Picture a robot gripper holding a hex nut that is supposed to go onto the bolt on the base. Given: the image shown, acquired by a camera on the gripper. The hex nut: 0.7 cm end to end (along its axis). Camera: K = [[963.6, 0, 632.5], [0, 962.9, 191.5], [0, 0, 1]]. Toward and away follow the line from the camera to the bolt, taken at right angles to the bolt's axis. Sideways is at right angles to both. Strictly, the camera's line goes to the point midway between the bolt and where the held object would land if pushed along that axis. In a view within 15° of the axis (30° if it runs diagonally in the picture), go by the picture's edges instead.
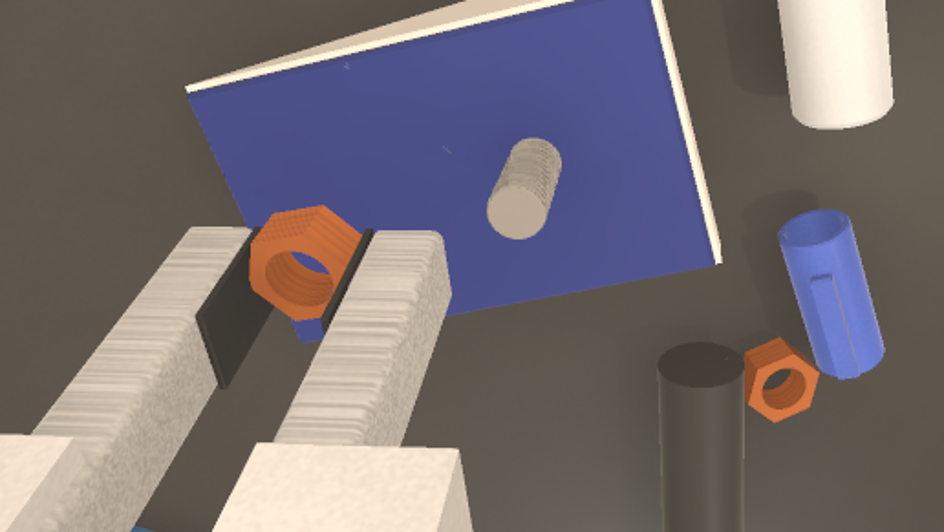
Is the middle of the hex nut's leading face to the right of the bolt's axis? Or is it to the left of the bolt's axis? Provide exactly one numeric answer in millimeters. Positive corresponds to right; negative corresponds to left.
-19.9
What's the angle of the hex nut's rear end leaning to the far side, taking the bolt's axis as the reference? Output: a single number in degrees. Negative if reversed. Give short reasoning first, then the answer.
Leading end at (319, 247)
10 mm back along its center line: (289, 295)
If it were straight, that would be at (291, 286)
The difference has a component of 9.7 px to the far side
At about 6.58 px/mm, that's 9.7 / 6.58 = 1.5 mm
Its rear end leans asin(1.5 / 10) = 9° that way, so its leading end points to the near side
Final answer: 9
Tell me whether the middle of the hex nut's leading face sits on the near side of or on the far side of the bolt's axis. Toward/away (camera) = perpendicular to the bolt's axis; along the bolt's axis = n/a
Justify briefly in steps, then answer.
Leading end at (319, 247), bolt at (515, 214)
Gap along the axis ≈ 1.4 mm
Pushed straight on, it lands at (323, 242)
Its miss has a component of 116.2 px to the far side
Scale that way ≈ 6.52 px/mm
Offset = 116.2 / 6.52 = 17.8 mm
Final answer: Far side
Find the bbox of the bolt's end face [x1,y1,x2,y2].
[486, 187, 544, 240]
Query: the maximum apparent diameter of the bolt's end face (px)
59
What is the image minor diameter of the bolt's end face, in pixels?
51
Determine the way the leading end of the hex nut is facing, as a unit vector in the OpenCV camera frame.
[0.11, -0.54, 0.83]
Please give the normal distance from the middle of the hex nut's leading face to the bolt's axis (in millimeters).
26.7
